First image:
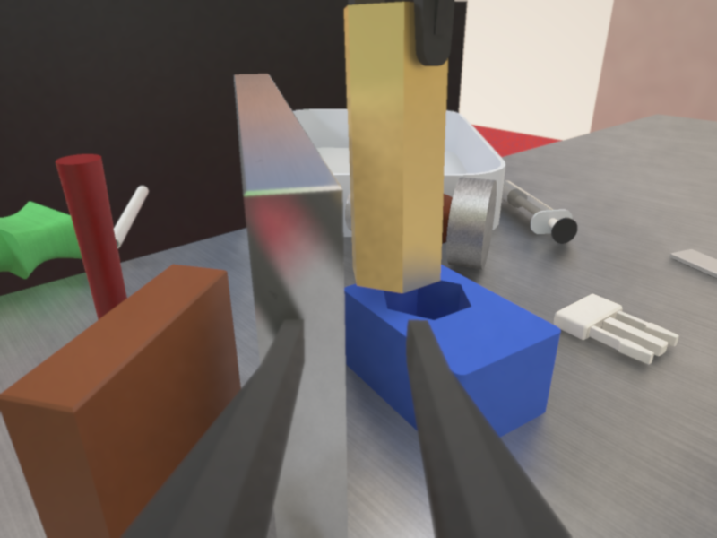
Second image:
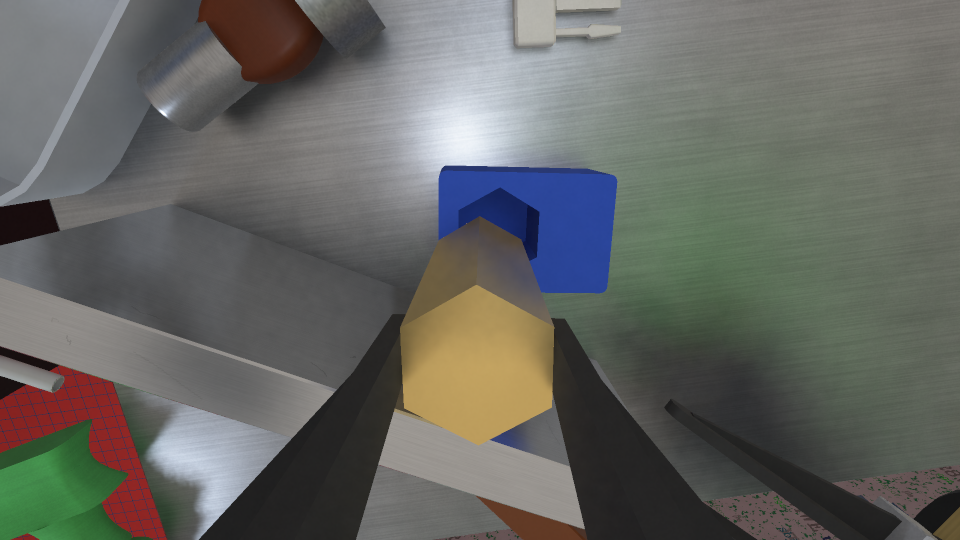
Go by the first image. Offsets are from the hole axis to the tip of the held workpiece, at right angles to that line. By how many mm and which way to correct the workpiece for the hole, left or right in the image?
11 mm right

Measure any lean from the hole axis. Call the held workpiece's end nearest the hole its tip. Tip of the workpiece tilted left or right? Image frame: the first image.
Right

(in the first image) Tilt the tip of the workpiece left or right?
Left

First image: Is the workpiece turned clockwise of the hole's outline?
No.

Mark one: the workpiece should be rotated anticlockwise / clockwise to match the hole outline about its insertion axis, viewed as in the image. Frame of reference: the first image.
clockwise

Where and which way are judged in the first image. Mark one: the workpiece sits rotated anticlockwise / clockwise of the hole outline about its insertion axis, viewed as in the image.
anticlockwise

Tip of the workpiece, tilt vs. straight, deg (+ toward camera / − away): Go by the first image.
3°
